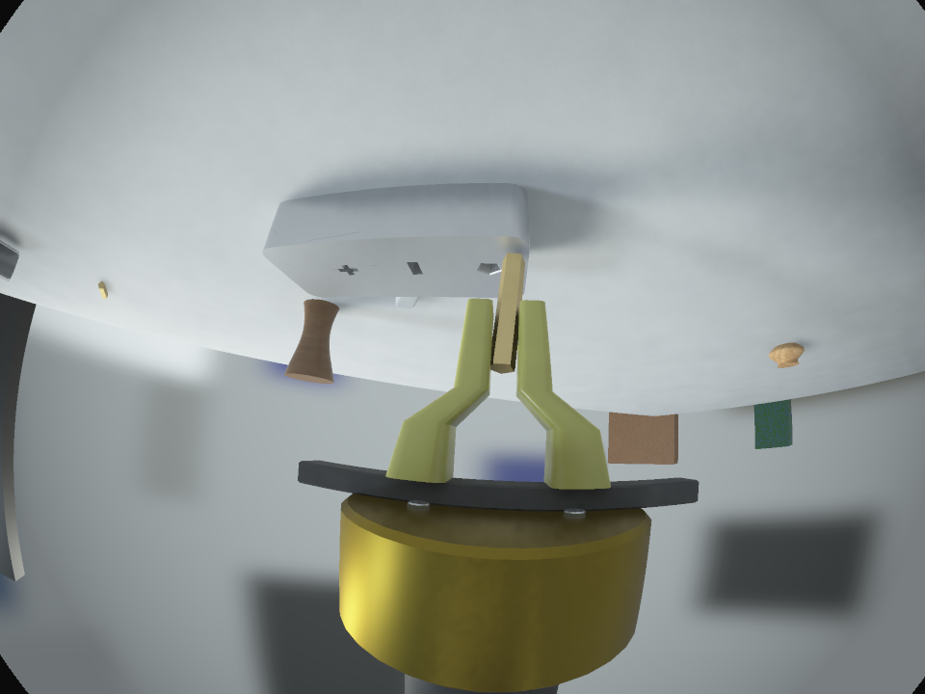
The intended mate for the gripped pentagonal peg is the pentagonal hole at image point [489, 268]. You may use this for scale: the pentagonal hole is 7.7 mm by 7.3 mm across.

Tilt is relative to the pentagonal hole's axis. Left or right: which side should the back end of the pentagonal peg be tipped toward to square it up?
Right
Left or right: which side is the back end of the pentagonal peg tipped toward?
Left
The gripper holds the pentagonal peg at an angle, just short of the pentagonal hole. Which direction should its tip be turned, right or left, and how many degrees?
Left, 4.6 degrees
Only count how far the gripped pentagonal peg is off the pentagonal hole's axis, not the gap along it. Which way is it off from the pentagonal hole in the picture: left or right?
Right
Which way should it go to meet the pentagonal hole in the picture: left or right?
Left
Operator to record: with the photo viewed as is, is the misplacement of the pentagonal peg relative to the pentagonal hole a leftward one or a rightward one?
Rightward
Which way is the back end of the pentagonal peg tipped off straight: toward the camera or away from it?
The back end is tipped toward the camera.
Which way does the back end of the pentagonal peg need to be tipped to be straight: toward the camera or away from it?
The back end needs to be tipped away from the camera.
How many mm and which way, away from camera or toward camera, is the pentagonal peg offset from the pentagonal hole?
10.6 mm toward the camera.
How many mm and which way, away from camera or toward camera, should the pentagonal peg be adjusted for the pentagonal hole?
10.6 mm away from the camera.
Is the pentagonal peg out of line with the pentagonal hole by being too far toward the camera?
Yes
